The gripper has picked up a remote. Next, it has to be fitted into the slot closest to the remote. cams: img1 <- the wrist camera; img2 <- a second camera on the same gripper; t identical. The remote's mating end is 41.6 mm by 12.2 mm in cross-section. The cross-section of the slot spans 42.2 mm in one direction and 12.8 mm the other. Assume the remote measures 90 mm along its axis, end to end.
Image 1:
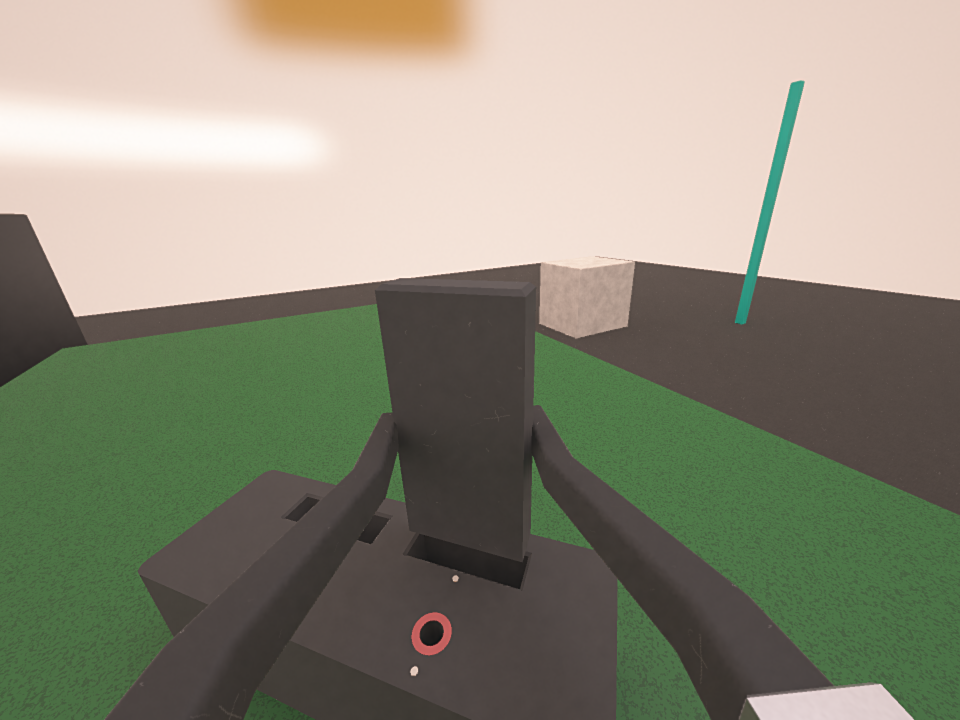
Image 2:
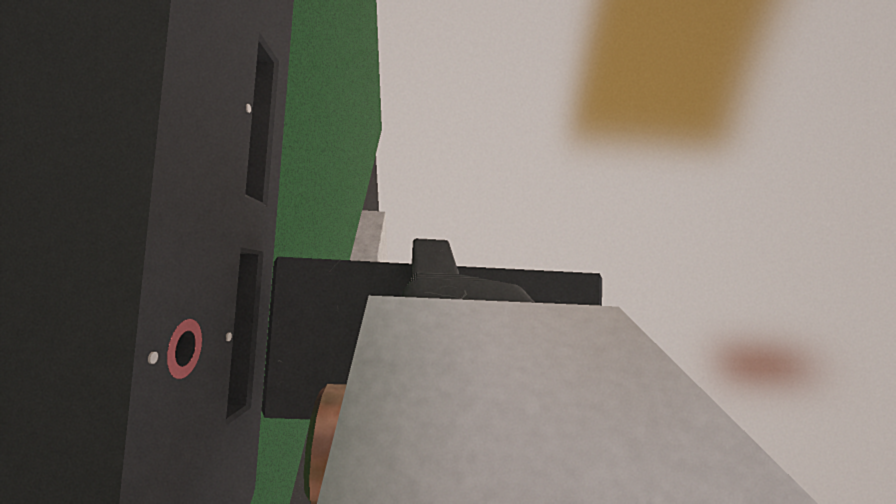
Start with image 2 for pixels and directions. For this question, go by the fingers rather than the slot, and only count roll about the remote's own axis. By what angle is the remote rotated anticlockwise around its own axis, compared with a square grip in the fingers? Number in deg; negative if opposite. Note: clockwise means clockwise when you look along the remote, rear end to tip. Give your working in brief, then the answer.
Across its tip, its midline runs from x=268, y=405 to x=279, y=262
Square in the fingers, that would run from x=278, y=391 to x=268, y=267
So it's rolled about 23° clockwise
Final answer: -23
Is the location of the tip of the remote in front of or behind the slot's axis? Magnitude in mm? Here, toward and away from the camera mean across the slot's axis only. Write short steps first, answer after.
Image 2: tip at x=274, y=332, slot at x=246, y=331
Image 1: tip at x=469, y=534, slot at x=466, y=553
Let g be the gap along the axis, d the offset away from image 2's camera, and s the offset downward in image 2
s ≈ 0.0 mm
In image 2 it looks 6.9 mm out along the axis: 0.92 g + 0.38 d = 6.9
In image 1 it looks 1.5 mm across the axis (right is positive): 0.54 d + 0.84 s = 1.5
Solving: g = 6.4 mm, d = 2.8 mm
Final answer: 2.8 mm behind
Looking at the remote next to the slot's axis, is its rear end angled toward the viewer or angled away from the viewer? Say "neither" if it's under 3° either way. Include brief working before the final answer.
If it were straight, the remote would be seen about 71° from end-on
It's seen about 71° from end-on
Its rear end leans 71 - 71 = 0°
Final answer: neither
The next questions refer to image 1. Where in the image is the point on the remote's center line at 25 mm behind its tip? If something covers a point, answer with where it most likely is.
x=466, y=478
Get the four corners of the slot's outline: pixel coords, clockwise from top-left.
x=422, y=526, x=528, y=554, x=519, y=587, x=406, y=553
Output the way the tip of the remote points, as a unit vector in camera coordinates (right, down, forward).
[0.03, 0.93, 0.38]
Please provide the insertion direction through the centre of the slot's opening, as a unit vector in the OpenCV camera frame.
[0.03, 0.93, 0.38]
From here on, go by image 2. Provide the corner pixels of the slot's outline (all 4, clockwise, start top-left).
x=242, y=251, x=262, y=254, x=249, y=405, x=227, y=420
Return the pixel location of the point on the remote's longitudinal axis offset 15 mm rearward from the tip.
x=329, y=335
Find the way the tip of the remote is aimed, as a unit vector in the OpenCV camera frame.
[-1.00, -0.05, -0.05]
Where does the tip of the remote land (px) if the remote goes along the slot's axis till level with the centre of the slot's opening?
x=250, y=332
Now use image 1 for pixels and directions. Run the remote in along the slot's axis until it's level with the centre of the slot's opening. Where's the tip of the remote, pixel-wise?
x=470, y=548
